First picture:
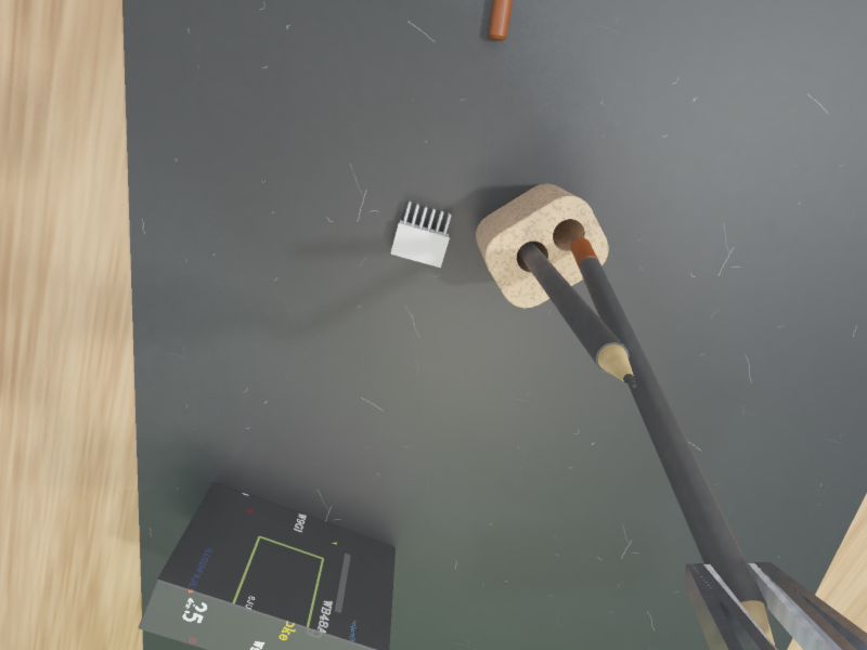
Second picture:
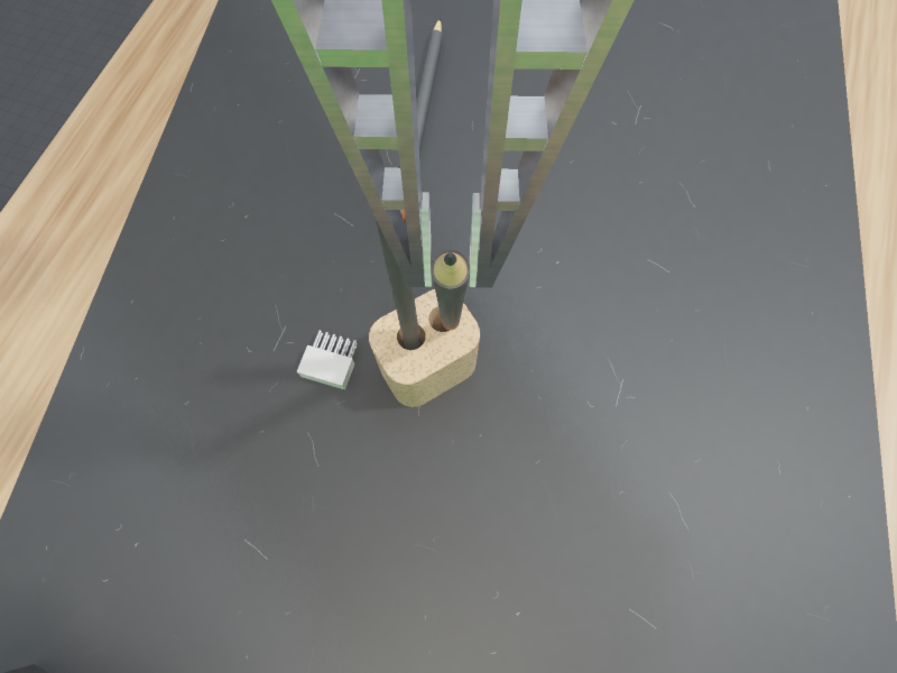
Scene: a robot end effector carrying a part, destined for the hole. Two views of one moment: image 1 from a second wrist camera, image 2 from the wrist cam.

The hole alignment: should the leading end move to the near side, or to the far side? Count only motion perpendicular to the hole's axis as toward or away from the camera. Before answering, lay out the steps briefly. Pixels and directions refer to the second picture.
The second picture: leading end at (450, 321), hole at (442, 318)
The first picture: leading end at (580, 245), hole at (568, 235)
Let g be the gap along the axis, d the offset away from the second picture's camera, and s the offset to the right in the second picture
s ≈ 3.2 mm
In the second picture it looks -1.3 mm out along the axis: 0.37 g + 0.93 d - 0.02 s = -1.3
In the first picture it looks 5.4 mm out along the axis: 0.32 g - 0.59 d + 0.74 s = 5.4
Solving: g = 4.1 mm, d = -2.9 mm
=> Far side
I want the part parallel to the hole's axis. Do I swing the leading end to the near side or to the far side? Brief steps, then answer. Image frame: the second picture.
If it were straight, the part would be seen about 22° from end-on
It's seen about 4° from end-on
Its back end leans 22 - 4 = 18° to the near side, so its leading end points to the far side
=> Near side
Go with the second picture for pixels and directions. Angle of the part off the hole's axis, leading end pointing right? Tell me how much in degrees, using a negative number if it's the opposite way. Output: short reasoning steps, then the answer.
Leading end at (450, 321)
50 mm back along its center line: (450, 309)
If it were straight, that would be at (450, 264)
The difference has a component of 1.0 px left
At about 3.12 px/mm, that's 1.0 / 3.12 = 0.3 mm
Its back end leans asin(0.3 / 50) = 0° that way
=> 0
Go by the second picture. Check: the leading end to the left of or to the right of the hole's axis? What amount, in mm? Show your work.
Leading end at (450, 321), hole at (442, 318)
Gap along the axis ≈ 4.0 mm
Pushed straight in, it lands at (450, 325)
Its miss has a component of 7.8 px right
Scale that way ≈ 2.43 px/mm
Offset = 7.8 / 2.43 = 3.2 mm
=> 3.2 mm right
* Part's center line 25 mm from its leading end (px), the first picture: (597, 284)
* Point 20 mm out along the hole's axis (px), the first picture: (583, 247)
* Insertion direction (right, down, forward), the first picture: [-0.02, -0.35, 0.94]
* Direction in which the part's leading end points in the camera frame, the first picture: [-0.03, -0.61, 0.79]
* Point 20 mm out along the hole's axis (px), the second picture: (442, 299)
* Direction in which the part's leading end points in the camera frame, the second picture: [0.00, 0.05, 1.00]
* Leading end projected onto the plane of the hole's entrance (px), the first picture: (577, 243)
